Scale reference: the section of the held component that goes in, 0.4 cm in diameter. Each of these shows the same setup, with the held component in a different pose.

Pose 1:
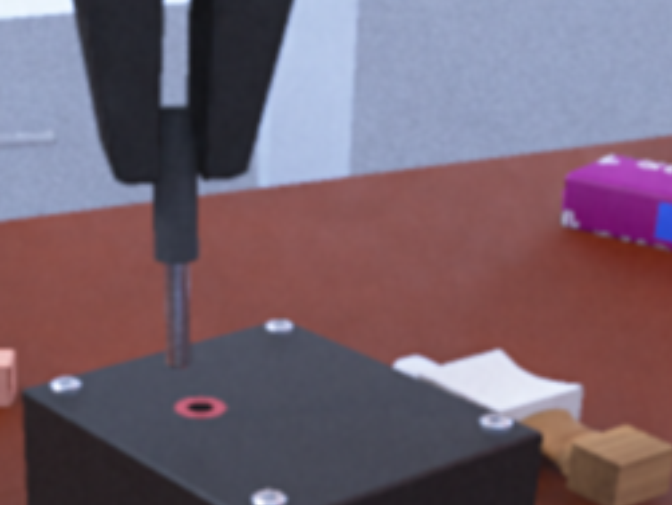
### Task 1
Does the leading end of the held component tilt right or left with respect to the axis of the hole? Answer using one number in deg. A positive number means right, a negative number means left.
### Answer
1.3

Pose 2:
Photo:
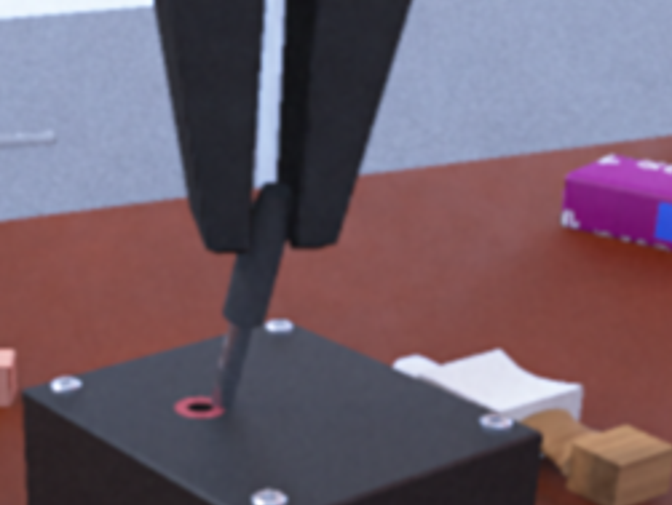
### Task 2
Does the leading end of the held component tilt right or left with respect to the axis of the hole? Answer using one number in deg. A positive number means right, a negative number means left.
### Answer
-10.7

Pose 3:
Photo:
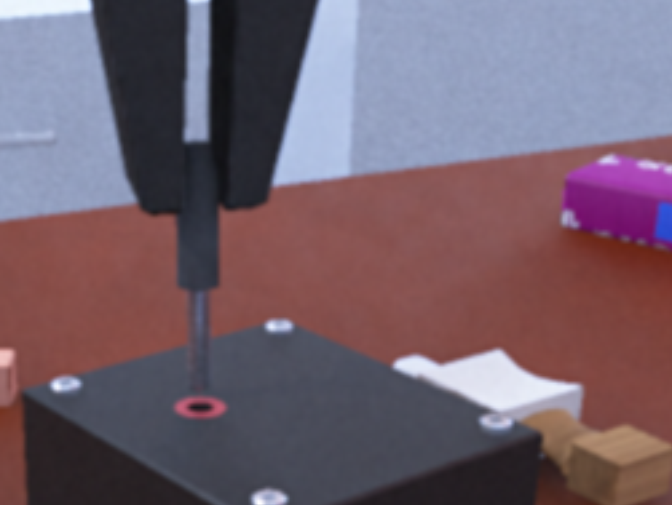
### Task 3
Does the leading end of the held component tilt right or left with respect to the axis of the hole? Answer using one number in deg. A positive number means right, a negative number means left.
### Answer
1.0

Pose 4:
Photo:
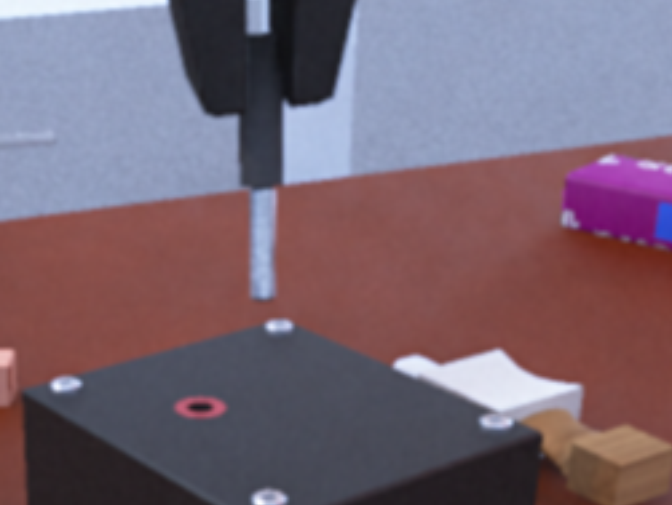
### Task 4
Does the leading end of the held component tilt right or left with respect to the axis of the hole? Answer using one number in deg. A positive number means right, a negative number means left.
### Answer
1.9

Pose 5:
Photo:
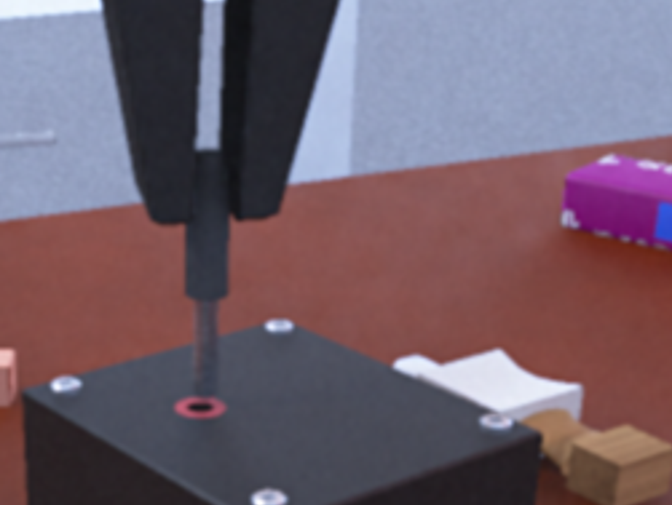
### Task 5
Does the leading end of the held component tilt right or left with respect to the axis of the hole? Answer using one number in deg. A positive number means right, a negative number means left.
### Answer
0.0
